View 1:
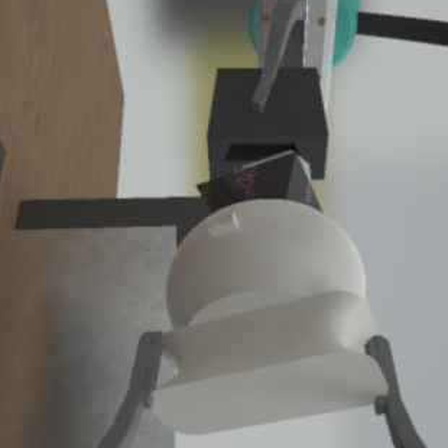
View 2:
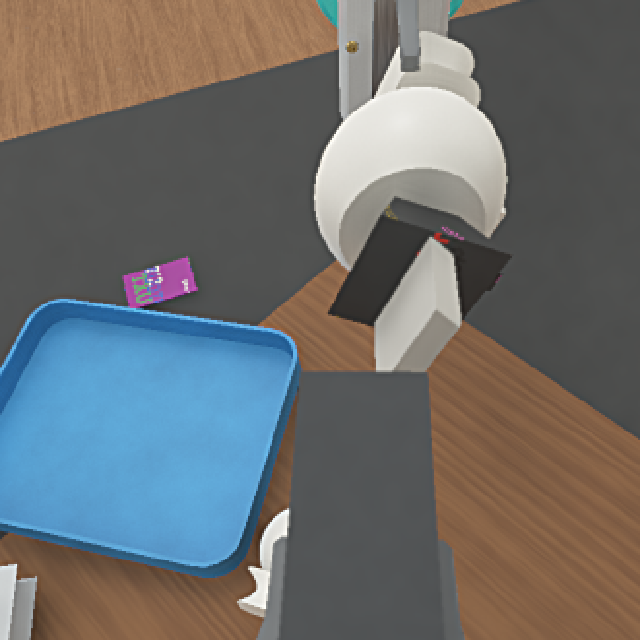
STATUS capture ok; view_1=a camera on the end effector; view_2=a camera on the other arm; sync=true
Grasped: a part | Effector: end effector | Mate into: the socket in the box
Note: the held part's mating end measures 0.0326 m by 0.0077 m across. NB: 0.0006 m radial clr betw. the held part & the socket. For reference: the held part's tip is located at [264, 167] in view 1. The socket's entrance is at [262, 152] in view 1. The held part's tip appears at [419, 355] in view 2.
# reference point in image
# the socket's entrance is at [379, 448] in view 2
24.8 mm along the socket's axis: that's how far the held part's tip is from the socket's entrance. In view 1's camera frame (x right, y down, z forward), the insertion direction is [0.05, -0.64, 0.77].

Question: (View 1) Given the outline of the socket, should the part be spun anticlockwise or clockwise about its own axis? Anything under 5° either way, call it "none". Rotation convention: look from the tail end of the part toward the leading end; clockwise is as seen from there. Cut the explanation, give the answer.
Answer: Clockwise
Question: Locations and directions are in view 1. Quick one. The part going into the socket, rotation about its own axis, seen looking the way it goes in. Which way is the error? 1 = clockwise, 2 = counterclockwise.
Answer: 2
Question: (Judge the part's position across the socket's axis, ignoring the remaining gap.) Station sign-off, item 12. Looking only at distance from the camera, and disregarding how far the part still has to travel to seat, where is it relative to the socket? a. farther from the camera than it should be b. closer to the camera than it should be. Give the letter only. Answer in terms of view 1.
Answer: b
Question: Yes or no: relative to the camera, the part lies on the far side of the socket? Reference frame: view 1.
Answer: No
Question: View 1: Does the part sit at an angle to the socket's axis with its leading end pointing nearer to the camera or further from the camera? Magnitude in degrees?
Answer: Nearer, 0.7°
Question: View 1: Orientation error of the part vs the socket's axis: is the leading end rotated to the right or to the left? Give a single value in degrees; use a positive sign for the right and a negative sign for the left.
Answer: 0.1
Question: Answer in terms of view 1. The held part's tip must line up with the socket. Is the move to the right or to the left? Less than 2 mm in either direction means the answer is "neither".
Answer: neither
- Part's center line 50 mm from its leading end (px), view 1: [263, 264]
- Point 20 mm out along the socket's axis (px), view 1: [262, 180]
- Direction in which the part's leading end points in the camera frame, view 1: [0.05, -0.65, 0.76]
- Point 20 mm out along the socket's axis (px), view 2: [378, 373]
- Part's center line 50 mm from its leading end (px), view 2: [409, 215]
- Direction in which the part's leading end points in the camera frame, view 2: [-0.04, 0.78, -0.62]
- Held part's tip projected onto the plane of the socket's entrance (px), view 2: [424, 447]
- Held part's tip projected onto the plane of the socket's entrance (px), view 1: [264, 133]
